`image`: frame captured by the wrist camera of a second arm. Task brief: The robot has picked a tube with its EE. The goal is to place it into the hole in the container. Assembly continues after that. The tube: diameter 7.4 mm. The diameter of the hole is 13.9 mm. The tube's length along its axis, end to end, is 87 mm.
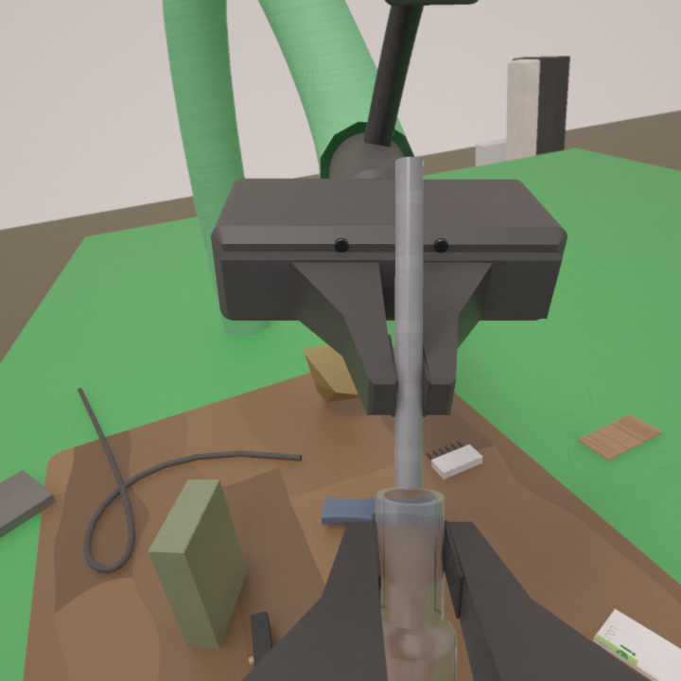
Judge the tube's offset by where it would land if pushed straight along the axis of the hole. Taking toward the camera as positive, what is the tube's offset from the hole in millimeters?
-1.9 mm
